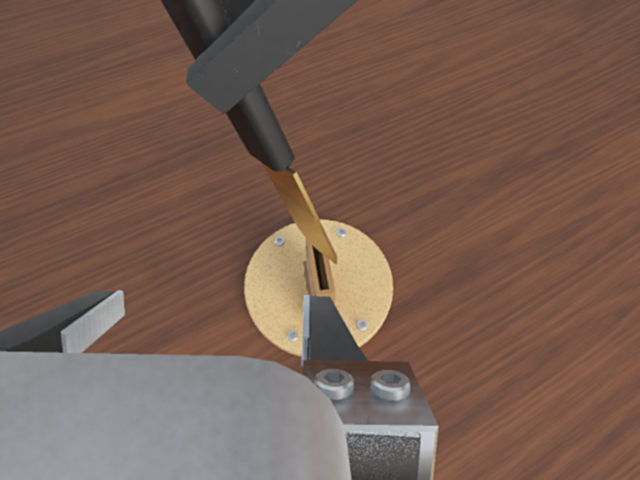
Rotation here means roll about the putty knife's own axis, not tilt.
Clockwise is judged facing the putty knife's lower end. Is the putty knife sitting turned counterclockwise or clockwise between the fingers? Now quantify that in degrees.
clockwise, 31°
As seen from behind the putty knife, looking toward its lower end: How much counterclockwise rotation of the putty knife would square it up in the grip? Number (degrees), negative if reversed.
-31
